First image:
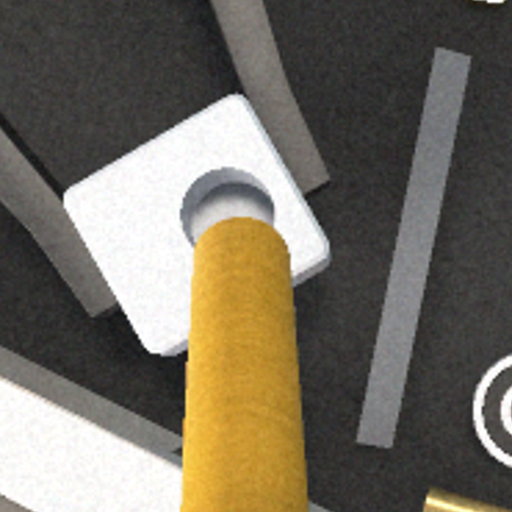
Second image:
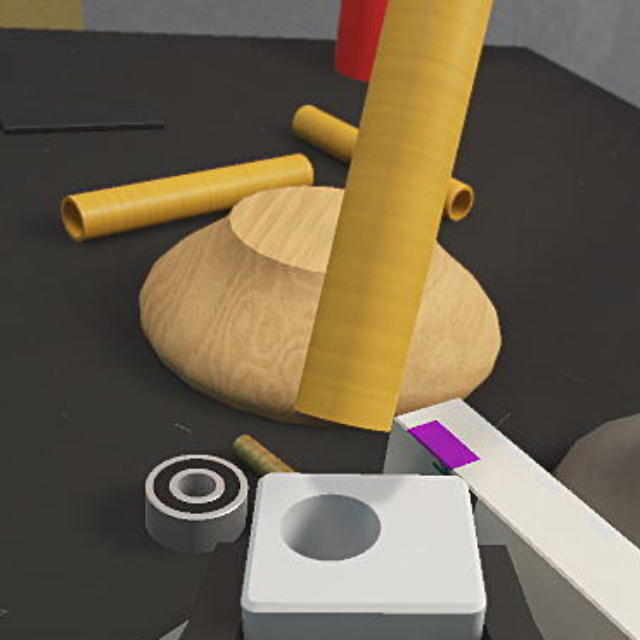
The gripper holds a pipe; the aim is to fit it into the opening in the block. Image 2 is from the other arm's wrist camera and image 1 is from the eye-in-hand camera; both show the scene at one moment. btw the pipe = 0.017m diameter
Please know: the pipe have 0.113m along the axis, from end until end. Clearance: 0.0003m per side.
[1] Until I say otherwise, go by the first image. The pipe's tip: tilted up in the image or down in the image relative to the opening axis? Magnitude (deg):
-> Up, 32.0°
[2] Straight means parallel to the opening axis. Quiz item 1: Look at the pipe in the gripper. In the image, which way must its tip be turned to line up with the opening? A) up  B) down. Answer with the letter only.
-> B
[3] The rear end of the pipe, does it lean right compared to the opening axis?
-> Yes
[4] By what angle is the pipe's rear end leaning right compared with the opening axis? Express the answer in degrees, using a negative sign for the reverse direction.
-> 3.7
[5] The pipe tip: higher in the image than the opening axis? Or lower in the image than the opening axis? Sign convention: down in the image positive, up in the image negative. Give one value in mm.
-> 9.6
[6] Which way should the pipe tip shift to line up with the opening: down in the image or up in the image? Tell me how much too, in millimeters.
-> Up, 9.6 mm
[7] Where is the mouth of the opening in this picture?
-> (227, 214)
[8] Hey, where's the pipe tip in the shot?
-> (241, 261)
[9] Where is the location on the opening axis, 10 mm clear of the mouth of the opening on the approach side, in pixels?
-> (223, 208)
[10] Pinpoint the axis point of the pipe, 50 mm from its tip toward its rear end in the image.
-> (243, 423)
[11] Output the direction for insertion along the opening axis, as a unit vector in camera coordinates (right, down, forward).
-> [0.02, 0.01, 1.00]
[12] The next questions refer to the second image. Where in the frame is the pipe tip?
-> (342, 419)
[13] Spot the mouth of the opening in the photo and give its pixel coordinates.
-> (330, 526)
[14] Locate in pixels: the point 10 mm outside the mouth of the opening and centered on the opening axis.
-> (331, 480)
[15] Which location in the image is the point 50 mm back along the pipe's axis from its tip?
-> (409, 133)
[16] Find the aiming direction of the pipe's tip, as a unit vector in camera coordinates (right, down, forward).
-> [-0.23, 0.97, 0.06]
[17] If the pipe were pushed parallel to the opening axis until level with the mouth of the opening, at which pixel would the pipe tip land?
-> (341, 489)
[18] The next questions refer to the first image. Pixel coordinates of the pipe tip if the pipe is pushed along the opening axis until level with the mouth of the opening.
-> (247, 267)
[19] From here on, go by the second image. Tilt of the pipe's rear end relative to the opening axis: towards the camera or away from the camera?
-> Away
